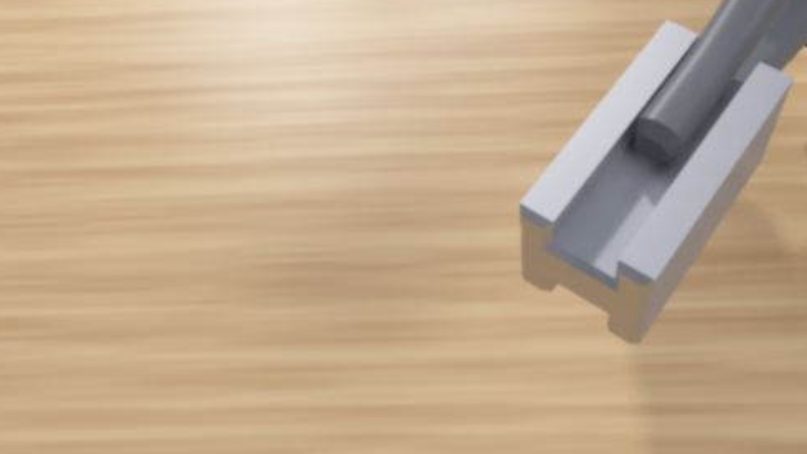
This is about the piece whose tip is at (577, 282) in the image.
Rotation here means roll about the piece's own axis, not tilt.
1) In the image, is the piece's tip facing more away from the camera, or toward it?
Toward
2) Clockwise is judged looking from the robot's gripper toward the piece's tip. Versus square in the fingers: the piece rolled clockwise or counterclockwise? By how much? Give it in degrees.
0.0°
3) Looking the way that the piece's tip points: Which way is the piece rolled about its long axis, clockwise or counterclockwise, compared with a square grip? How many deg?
0.0°
